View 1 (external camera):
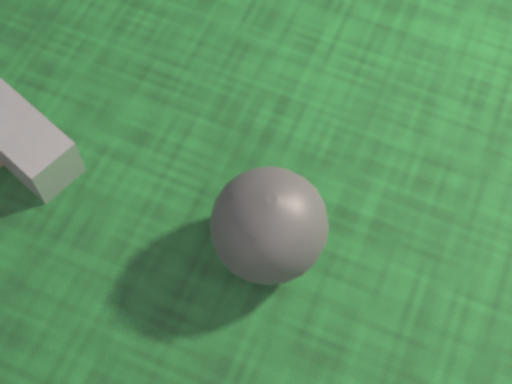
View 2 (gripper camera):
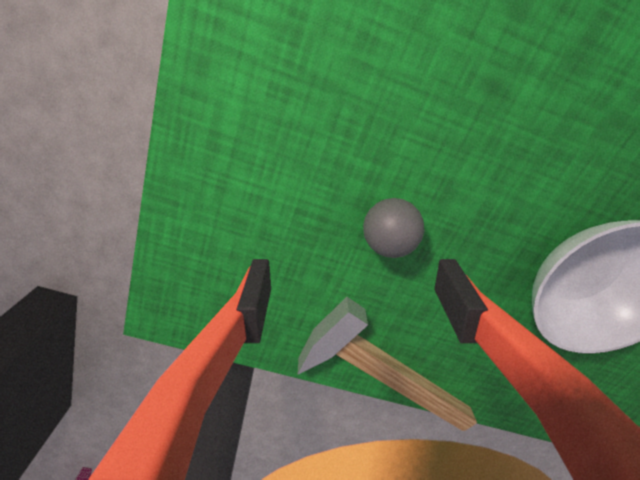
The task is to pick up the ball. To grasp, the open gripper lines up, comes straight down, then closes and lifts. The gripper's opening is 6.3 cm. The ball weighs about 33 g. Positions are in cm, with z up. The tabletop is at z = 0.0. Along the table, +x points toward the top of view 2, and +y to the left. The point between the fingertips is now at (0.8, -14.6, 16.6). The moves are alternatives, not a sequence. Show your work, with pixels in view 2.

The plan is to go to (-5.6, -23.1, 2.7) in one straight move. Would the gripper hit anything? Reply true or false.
Path of the gripper's tip: (353, 274) to (441, 248)
Height above the table: 16.6 cm to 2.7 cm
After 15.1 cm, a finger hits the ball at (393, 243).
Answer: true

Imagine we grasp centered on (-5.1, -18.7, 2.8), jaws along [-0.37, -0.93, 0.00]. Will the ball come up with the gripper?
Open fingertips: (350, 230) and (421, 255)
Their height above the table: 2.8 cm
Way in: clear.
The fingers overlap it by 1.8 cm from their tips.
Width at the pads: 4.3 cm
Once gripped, the pads press on it about 20° from head-on.
Weight: about 33 g
Center of mass: (393, 228), 1.2 cm horizontally from the middle of where it's gripped
The pads can hold that.
Answer: Yes.

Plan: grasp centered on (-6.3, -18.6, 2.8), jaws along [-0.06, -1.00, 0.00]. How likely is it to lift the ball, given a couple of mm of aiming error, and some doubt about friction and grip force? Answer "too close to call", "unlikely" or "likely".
Open fingertips: (345, 254) and (423, 258)
Their height above the table: 2.8 cm
Way in: clear.
The fingers overlap it by 1.1 cm from their tips.
They only catch its edge, so the first finger pushes it aside.
Answer: unlikely

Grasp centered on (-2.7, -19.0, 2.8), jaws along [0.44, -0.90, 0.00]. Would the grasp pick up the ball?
Open fingertips: (356, 231) and (433, 198)
Their height above the table: 2.8 cm
Way in: clear.
The fingers overlap it by 1.8 cm from their tips.
Width at the pads: 4.3 cm
Once gripped, the pads press on it about 20° from head-on.
Weight: about 33 g
Center of mass: (393, 228), 1.2 cm horizontally from the middle of where it's gripped
The pads can hold that.
Answer: Yes.

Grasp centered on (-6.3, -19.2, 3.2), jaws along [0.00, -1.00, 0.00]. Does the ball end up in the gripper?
Open fingertips: (354, 258) and (432, 258)
Their height above the table: 3.2 cm
Way in: clear.
The fingers overlap it by 0.8 cm from their tips.
They meet a corner or a slope.
That's too steep for friction to hold.
Answer: No

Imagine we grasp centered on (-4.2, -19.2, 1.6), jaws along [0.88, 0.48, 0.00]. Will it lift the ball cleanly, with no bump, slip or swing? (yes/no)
Open fingertips: (376, 193) and (407, 255)
Their height above the table: 1.6 cm
Way in: clear.
The fingers overlap it by 3.2 cm from their tips.
Width at the pads: 4.6 cm
Once gripped, the pads press on it head-on.
Weight: about 33 g
Center of mass: (393, 228), 0.0 cm horizontally from the middle of where it's gripped
The pads can hold that.
Answer: yes

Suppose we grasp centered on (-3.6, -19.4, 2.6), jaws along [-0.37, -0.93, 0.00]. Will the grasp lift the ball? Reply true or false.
Open fingertips: (360, 211) and (432, 238)
Their height above the table: 2.6 cm
Way in: clear.
The fingers overlap it by 2.1 cm from their tips.
Width at the pads: 4.6 cm
Once gripped, the pads press on it about 10° from head-on.
Weight: about 33 g
Center of mass: (393, 228), 0.5 cm horizontally from the middle of where it's gripped
The pads can hold that.
Answer: true

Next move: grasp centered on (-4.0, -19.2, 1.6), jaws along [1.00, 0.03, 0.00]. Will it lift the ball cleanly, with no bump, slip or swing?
Open fingertips: (393, 187) and (389, 258)
Their height above the table: 1.6 cm
Way in: clear.
The fingers overlap it by 3.2 cm from their tips.
Width at the pads: 4.7 cm
Once gripped, the pads press on it head-on.
Weight: about 33 g
Center of mass: (393, 228), 0.1 cm horizontally from the middle of where it's gripped
The pads can hold that.
Answer: Yes
